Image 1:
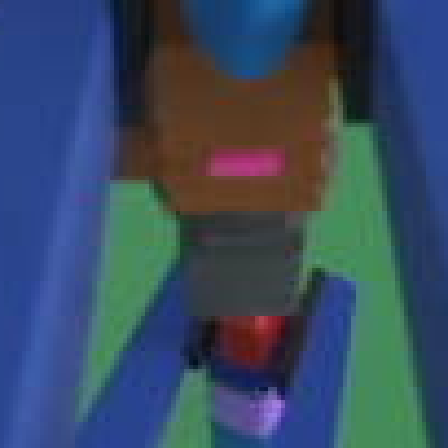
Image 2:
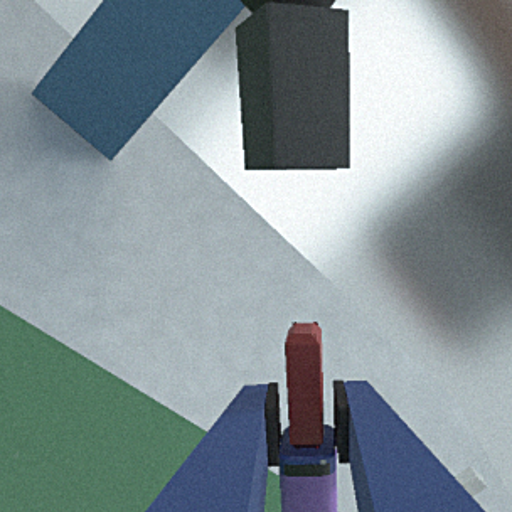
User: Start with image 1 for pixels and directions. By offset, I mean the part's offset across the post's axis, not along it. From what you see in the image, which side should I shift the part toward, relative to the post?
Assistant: The right

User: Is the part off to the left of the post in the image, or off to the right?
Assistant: It's off to the left.

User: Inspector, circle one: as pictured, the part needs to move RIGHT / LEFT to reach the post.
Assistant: Right

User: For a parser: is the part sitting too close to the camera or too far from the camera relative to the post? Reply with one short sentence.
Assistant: It is too close to the camera.

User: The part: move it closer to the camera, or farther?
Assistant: Farther

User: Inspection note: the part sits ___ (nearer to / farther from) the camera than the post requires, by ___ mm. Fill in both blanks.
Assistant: Nearer to, 4 mm

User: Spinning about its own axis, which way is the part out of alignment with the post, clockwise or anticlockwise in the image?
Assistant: It's out anticlockwise.

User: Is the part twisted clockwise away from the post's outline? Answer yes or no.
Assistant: No

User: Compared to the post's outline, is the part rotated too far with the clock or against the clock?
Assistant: against
